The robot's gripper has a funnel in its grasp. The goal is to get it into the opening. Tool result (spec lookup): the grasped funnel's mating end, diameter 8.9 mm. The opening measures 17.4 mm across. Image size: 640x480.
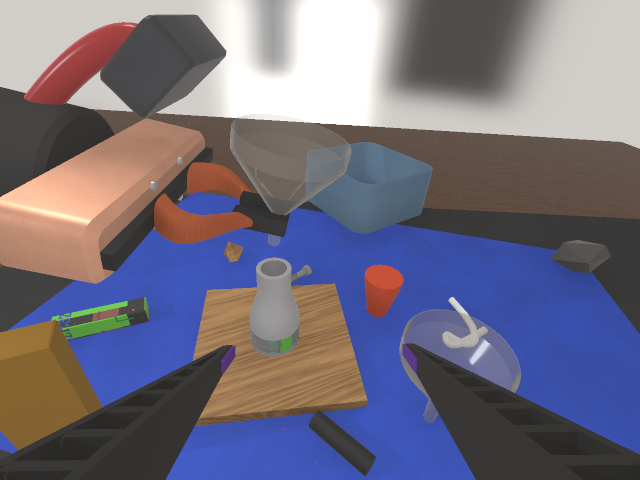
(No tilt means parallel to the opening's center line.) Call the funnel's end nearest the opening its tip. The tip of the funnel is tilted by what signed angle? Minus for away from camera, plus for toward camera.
-4°
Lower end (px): [273, 242]
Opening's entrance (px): [273, 268]
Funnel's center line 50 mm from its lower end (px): [287, 169]
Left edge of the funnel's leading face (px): [267, 241]
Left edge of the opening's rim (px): [260, 268]
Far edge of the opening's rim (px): [273, 260]
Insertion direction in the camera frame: [-0.06, 0.84, 0.54]
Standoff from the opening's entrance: 21.6 mm
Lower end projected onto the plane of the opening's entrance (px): [273, 269]
